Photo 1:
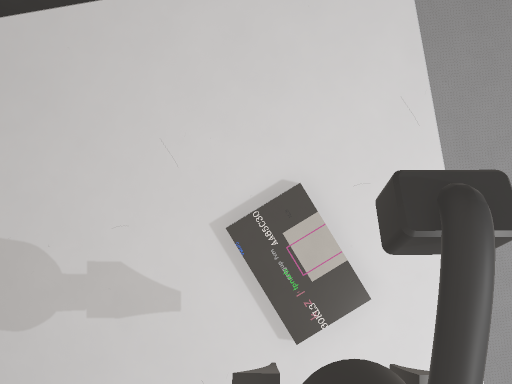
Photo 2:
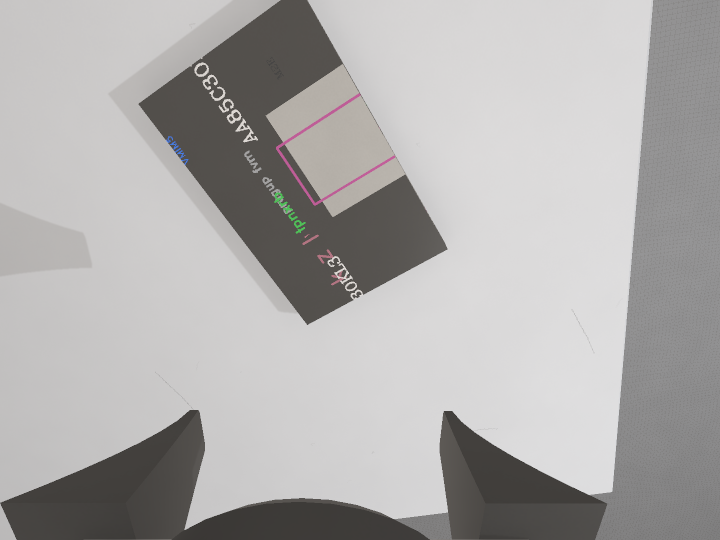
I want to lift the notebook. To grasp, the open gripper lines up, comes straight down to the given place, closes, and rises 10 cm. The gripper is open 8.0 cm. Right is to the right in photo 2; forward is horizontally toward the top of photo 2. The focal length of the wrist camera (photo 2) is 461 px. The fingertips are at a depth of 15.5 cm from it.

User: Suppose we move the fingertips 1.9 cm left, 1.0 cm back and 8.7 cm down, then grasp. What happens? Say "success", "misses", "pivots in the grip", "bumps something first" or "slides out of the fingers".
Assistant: misses

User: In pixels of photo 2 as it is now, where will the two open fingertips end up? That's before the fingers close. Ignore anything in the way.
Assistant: (218, 319) and (373, 320)

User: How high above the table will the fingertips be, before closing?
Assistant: 1.8 cm

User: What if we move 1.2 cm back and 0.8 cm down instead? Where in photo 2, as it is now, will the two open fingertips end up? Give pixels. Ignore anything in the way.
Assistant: (214, 438) and (434, 438)

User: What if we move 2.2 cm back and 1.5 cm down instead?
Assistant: (222, 442) and (430, 443)

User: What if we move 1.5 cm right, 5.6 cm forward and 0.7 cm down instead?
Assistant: (233, 267) and (501, 269)

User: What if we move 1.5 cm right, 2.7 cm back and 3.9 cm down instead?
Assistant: (272, 410) and (455, 411)
